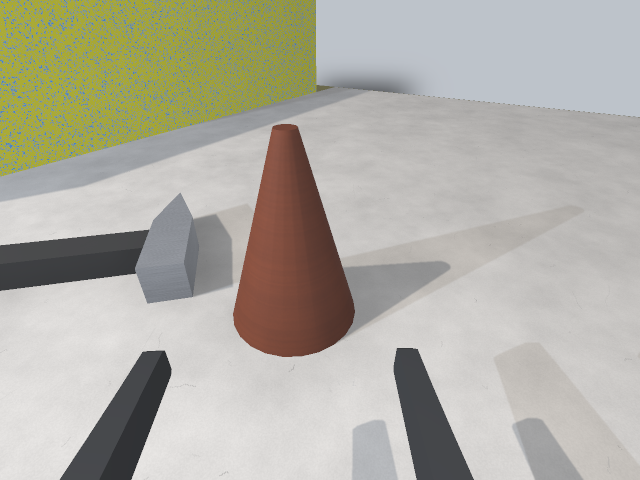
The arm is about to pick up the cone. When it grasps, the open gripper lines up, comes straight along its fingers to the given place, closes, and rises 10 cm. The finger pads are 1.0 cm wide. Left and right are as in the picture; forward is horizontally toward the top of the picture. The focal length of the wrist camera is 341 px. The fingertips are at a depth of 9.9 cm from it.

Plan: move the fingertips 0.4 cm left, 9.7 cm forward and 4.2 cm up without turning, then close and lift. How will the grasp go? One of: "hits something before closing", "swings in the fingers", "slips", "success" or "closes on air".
slips

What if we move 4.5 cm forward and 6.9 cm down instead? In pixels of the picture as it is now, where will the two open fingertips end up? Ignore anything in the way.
[233, 374] and [362, 372]
